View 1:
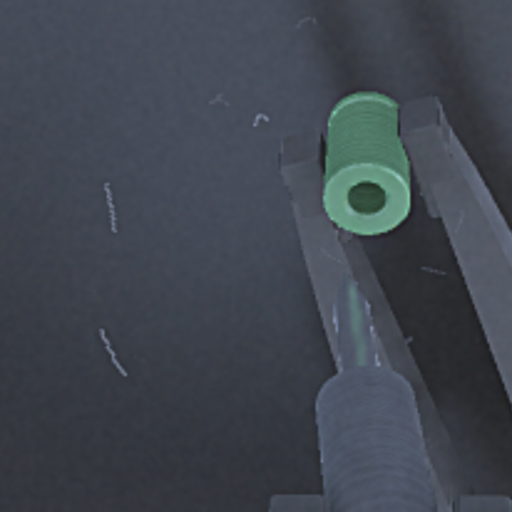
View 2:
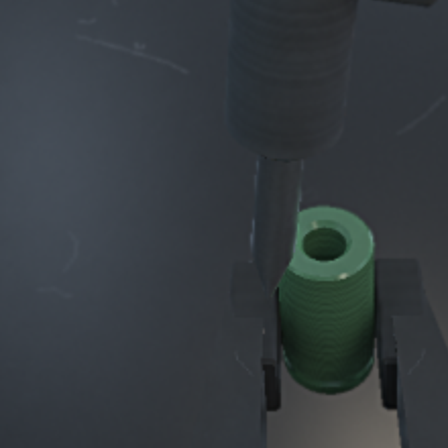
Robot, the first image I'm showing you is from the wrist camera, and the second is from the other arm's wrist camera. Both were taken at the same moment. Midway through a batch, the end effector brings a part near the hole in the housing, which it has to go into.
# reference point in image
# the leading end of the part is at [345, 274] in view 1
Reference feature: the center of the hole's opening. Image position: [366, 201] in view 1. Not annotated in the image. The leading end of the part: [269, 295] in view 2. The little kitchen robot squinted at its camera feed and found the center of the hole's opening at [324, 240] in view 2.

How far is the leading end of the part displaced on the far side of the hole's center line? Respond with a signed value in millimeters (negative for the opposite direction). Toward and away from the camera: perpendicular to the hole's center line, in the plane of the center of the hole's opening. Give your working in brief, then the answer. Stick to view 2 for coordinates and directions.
View 2: tip at [269, 295], hole at [324, 240]
View 1: tip at [345, 274], hole at [366, 201]
Let g be the gap along the axis, d the offset away from view 2's camera, and s the offset to the right in view 2
s ≈ -8.0 mm
In view 2 it looks -6.8 mm out along the axis: 0.7 g + 0.71 d + 0.03 s = -6.8
In view 1 it looks 12.2 mm out along the axis: 0.58 g - 0.76 d - 0.3 s = 12.2
Solving: g = 2.1 mm, d = -11.3 mm
=> -11.3
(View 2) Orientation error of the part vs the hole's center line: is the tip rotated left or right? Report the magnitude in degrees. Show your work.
Tip at [269, 295]
30 mm back along its center line: [284, 117]
If it were straight, that would be at [255, 113]
The difference has a component of 28.4 px right
At about 8.35 px/mm, that's 28.4 / 8.35 = 3.4 mm
Its rear end leans asin(3.4 / 30) = 7° that way, so its tip points left
=> left, 7°
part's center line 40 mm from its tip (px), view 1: [373, 458]
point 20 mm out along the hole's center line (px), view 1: [366, 280]
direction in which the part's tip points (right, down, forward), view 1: [-0.03, -0.43, 0.90]
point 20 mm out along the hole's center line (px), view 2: [319, 129]
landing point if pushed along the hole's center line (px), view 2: [269, 307]
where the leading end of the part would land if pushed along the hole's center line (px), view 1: [346, 266]
